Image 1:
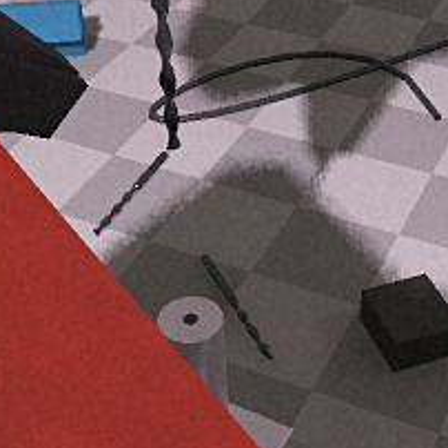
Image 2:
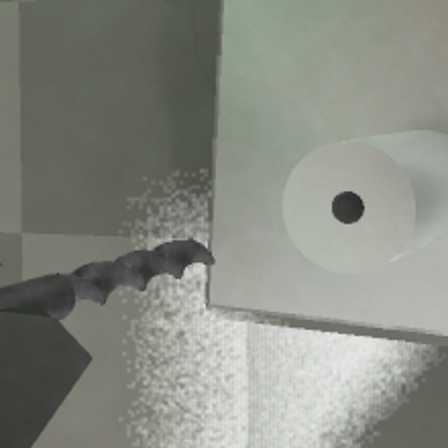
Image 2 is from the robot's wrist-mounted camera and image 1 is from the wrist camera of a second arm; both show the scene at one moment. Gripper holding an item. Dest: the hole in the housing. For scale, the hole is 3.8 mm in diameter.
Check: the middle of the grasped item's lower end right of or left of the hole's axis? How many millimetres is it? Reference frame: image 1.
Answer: Left, 0.2 mm
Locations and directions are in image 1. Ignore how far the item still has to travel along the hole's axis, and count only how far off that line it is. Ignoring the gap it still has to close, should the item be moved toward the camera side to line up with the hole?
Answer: No
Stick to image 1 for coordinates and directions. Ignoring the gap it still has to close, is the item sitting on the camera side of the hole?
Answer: Yes
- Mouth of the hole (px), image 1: x=190, y=319
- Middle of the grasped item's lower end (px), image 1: x=173, y=147
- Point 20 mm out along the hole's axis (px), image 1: x=184, y=256
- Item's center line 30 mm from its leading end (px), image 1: x=161, y=11
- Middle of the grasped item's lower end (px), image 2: x=199, y=252
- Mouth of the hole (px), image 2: x=347, y=207
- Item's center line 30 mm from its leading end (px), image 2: x=59, y=295
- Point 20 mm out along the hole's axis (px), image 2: x=300, y=221
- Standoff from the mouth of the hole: 49.9 mm
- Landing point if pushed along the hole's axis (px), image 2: x=341, y=209
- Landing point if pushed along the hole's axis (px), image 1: x=189, y=321
